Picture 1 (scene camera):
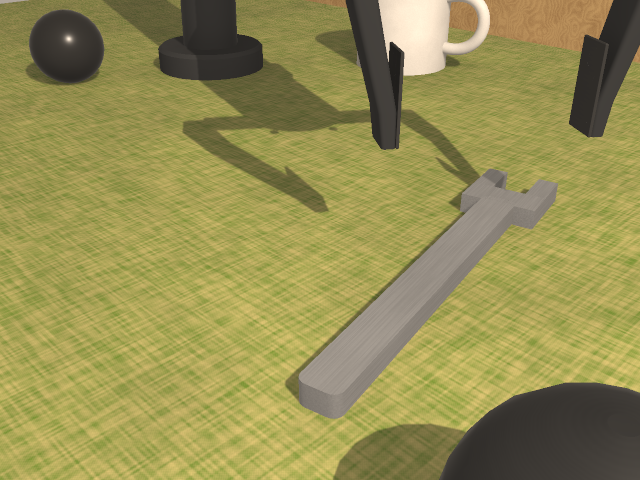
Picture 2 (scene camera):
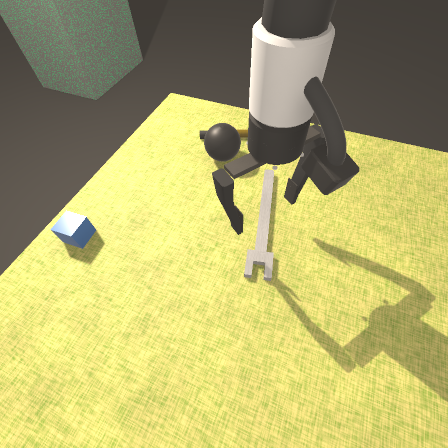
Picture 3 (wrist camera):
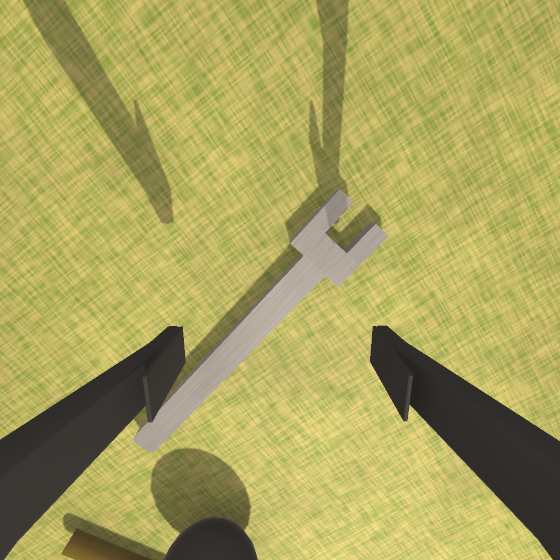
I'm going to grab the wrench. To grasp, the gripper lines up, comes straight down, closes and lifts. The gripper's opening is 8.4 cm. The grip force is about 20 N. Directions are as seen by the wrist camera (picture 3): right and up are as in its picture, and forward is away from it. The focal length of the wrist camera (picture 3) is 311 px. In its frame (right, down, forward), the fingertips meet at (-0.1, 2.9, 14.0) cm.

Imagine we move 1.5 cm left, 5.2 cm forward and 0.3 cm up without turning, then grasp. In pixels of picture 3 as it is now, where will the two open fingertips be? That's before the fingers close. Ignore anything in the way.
(186, 321) and (322, 321)

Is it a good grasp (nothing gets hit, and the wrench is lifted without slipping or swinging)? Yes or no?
Yes
